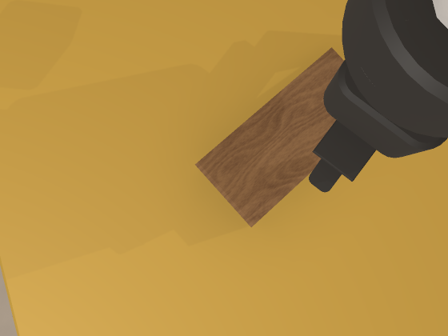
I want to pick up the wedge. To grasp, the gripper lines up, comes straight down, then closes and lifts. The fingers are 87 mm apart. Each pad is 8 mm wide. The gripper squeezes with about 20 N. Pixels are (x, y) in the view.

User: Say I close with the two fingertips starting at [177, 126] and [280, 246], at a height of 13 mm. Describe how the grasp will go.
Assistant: It's held firmly, and lifts cleanly.
